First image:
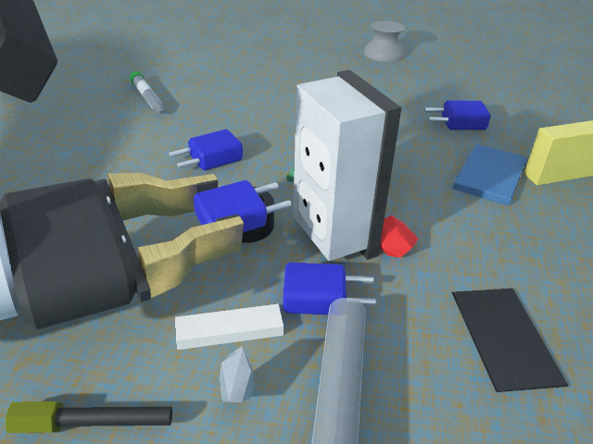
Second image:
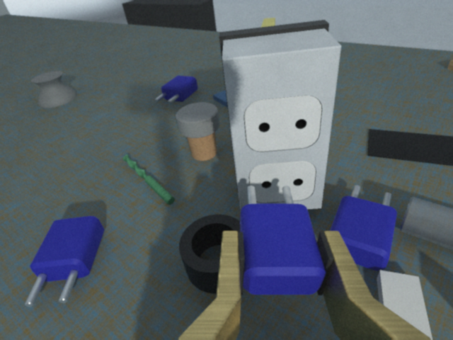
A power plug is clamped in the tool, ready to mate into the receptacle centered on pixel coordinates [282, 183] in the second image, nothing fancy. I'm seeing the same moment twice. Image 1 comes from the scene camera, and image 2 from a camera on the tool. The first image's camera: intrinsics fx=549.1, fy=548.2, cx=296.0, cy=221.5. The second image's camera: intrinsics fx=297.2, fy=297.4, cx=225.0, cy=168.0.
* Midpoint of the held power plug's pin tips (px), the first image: [283, 194]
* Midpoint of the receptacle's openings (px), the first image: [311, 210]
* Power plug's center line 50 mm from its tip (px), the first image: [210, 215]
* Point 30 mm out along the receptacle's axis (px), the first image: [270, 222]
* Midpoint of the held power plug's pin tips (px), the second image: [268, 188]
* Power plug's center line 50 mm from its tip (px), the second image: [281, 271]
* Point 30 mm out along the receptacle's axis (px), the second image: [289, 221]
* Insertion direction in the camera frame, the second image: [0.01, -0.62, 0.78]
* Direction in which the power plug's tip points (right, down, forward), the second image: [0.00, -0.63, 0.77]
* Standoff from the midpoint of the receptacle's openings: 16.1 mm
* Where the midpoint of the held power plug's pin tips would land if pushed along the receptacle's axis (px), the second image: [265, 169]
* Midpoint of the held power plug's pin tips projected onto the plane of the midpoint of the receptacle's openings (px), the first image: [305, 188]
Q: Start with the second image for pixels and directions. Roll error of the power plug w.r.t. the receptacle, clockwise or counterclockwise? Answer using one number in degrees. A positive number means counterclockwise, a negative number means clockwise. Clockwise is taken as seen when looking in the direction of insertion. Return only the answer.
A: -7
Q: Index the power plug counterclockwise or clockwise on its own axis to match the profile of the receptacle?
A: Counterclockwise
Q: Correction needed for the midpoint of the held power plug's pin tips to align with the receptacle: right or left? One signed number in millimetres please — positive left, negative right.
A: -8.2
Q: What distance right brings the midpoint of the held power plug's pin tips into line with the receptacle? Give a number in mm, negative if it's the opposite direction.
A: 8.2
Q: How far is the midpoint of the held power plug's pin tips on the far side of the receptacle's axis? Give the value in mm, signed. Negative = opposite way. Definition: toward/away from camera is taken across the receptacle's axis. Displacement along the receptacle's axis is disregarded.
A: -13.1
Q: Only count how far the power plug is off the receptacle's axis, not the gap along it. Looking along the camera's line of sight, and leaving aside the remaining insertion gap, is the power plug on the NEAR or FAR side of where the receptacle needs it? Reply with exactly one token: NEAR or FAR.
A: NEAR
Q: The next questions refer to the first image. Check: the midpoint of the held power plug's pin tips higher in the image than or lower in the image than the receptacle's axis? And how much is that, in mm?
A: Higher, 15.4 mm
